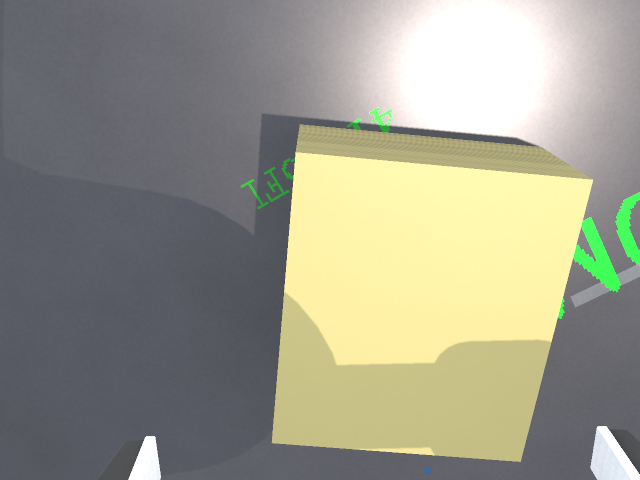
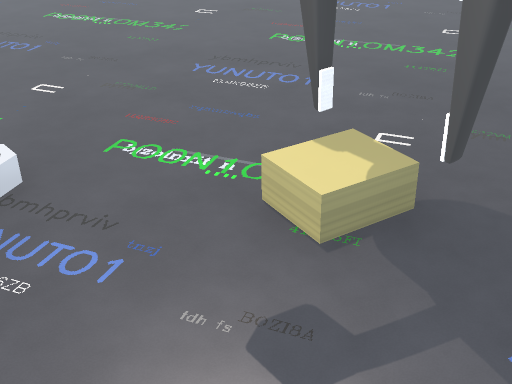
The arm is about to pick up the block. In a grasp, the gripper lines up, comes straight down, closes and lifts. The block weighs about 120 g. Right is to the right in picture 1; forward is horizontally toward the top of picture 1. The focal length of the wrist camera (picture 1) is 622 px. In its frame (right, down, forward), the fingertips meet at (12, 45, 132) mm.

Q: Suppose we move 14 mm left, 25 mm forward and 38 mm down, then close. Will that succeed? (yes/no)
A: no

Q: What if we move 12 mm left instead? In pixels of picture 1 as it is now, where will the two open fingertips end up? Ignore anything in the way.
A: (102, 456) and (536, 446)
